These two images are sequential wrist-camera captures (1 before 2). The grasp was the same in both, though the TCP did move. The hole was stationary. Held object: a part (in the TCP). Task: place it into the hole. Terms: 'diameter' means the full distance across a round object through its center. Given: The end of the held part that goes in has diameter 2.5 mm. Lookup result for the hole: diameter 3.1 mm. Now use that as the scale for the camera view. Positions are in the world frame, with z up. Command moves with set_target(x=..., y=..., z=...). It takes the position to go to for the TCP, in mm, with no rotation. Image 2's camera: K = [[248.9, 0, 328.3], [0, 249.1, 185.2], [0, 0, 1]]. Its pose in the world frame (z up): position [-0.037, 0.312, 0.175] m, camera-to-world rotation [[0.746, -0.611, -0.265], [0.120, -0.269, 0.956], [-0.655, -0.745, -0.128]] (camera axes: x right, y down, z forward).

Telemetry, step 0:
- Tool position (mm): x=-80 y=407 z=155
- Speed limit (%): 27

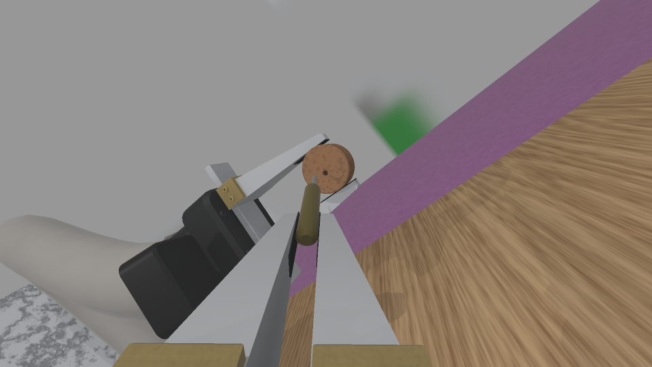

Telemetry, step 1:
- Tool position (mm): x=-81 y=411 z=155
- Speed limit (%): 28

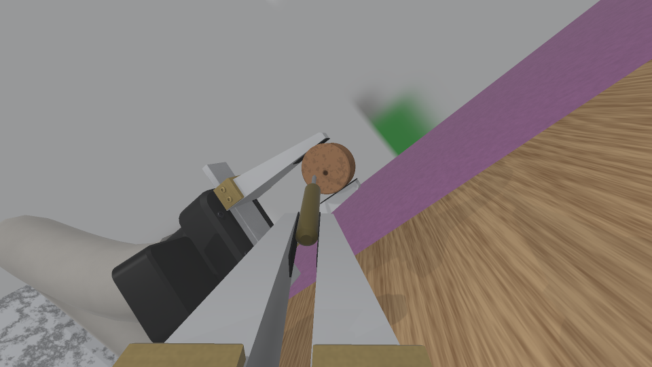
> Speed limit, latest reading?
28%

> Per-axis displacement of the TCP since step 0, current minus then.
x=-1 y=4 z=0
